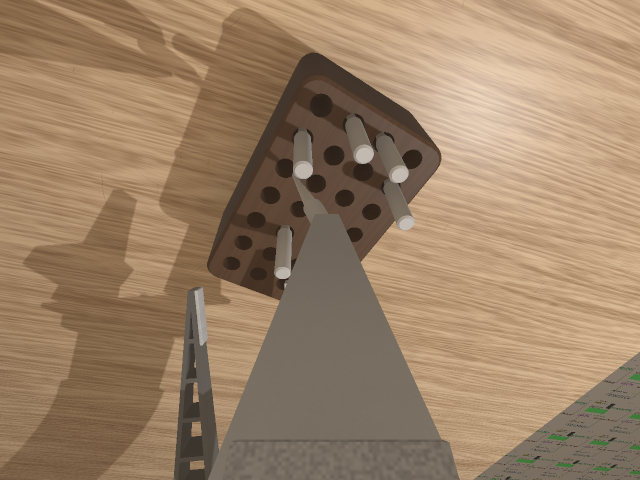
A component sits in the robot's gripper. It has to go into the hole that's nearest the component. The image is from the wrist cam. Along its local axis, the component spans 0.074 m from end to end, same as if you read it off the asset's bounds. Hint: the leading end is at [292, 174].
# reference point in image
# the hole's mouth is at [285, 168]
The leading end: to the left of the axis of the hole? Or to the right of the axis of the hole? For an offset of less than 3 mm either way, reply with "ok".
right

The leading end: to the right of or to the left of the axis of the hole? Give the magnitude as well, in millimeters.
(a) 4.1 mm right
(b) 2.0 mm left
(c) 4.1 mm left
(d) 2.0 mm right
a

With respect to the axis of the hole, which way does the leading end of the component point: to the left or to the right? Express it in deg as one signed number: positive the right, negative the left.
-15

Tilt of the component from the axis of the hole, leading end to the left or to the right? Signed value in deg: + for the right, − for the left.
-15

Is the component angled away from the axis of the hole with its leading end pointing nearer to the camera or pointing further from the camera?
further

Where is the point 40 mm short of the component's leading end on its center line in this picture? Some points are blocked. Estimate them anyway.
[314, 210]

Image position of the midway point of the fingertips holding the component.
[326, 234]

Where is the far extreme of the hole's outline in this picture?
[285, 177]

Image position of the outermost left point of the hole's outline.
[275, 167]

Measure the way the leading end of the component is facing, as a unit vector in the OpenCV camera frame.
[-0.31, -0.55, 0.78]

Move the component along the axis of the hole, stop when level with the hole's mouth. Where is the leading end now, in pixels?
[293, 168]

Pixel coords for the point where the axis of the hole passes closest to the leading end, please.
[285, 174]
